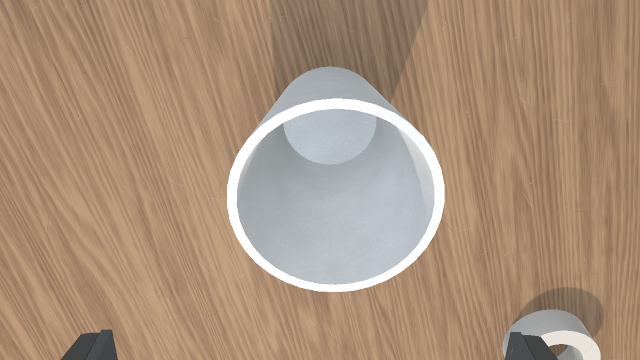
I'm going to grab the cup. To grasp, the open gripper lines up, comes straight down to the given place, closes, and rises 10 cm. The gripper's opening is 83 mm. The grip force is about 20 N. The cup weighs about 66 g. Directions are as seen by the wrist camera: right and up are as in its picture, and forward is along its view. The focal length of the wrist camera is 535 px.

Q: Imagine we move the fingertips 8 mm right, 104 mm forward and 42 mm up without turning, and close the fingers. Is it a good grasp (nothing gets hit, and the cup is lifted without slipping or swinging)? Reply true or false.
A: true
